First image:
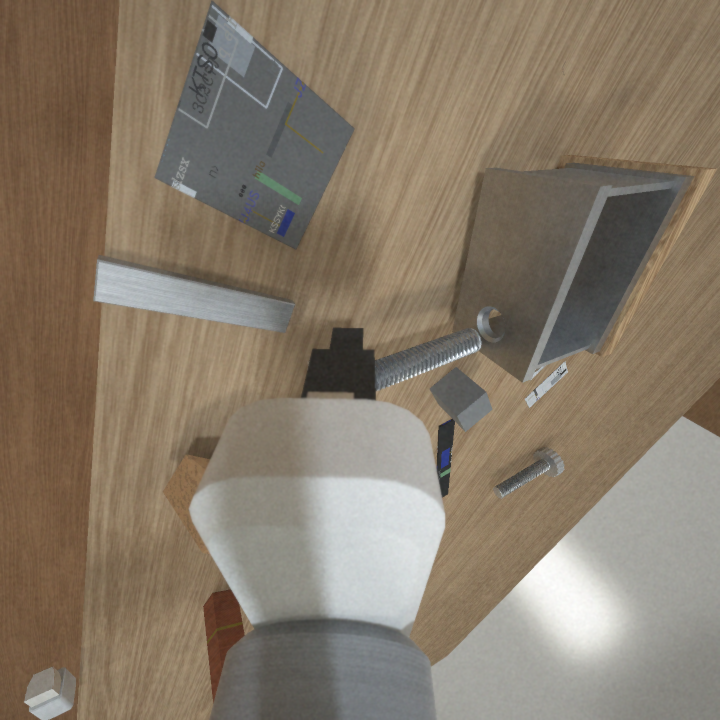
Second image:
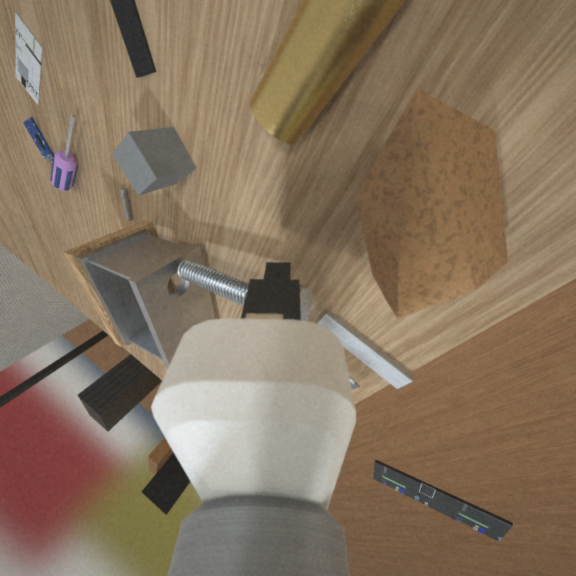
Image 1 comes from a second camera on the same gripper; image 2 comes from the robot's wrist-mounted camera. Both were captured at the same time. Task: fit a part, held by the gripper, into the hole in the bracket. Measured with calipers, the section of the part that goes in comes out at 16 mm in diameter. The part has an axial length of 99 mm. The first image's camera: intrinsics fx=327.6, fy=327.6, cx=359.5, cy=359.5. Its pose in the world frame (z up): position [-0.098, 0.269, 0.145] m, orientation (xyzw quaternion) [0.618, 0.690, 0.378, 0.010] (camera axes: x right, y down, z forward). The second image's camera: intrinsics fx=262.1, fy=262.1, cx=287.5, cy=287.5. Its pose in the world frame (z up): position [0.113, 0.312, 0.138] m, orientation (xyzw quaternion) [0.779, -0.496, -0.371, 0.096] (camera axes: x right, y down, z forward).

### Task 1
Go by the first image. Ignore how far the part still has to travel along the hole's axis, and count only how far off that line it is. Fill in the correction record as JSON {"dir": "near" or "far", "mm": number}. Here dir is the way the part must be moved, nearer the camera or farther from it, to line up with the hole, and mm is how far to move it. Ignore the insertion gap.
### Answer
{"dir": "near", "mm": 12.8}
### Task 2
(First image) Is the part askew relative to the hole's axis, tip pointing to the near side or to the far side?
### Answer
far side
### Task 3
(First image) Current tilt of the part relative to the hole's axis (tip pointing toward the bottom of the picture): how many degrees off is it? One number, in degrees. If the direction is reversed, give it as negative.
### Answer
-2
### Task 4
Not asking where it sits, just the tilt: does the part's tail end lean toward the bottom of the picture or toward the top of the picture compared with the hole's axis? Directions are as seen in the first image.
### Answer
down
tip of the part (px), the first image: (471, 340)
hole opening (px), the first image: (490, 324)
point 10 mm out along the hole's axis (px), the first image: (477, 328)
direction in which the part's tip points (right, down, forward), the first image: [0.86, -0.29, 0.41]
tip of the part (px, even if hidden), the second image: (185, 268)
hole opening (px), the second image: (178, 284)
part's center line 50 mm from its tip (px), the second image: (236, 290)
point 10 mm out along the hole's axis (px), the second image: (188, 288)
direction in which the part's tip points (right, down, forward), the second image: [-0.85, -0.32, 0.42]
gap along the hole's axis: 5.1 mm
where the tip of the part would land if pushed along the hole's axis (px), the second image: (181, 267)
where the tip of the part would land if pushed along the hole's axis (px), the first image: (478, 338)
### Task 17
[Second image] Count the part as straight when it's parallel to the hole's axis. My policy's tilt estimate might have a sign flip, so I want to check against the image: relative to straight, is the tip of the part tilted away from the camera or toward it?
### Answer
The tip is tilted away from the camera.
